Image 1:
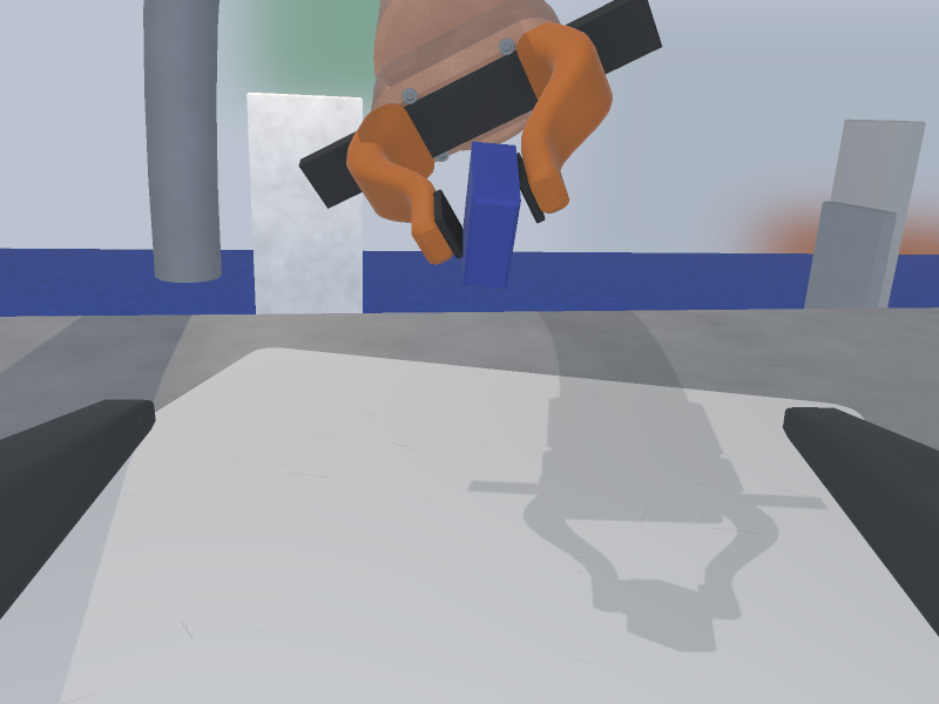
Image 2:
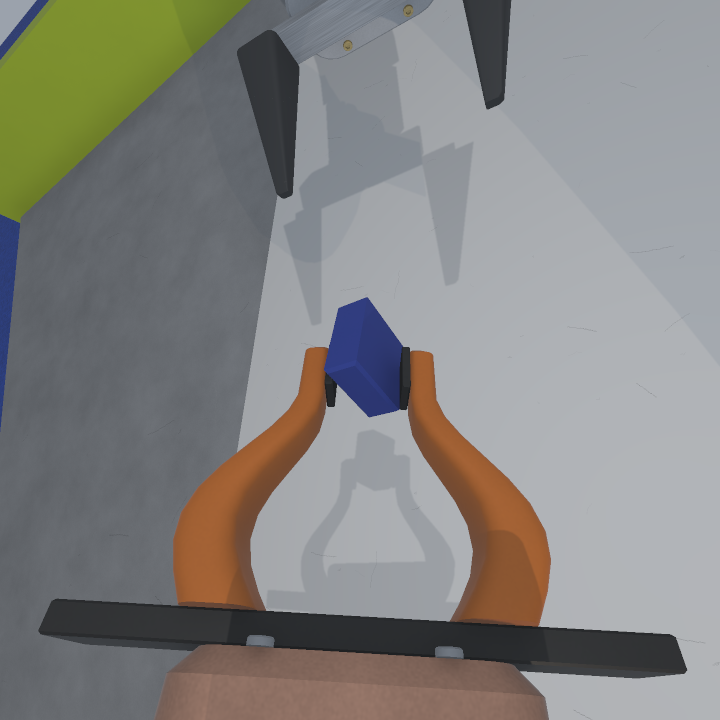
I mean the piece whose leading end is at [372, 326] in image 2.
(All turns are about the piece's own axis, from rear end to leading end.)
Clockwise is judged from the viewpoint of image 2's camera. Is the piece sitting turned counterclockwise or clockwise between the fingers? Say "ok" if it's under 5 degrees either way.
counterclockwise
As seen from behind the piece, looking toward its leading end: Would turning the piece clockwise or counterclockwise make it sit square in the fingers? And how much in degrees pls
31 degrees clockwise
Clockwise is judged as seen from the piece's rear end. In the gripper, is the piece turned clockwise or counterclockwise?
counterclockwise
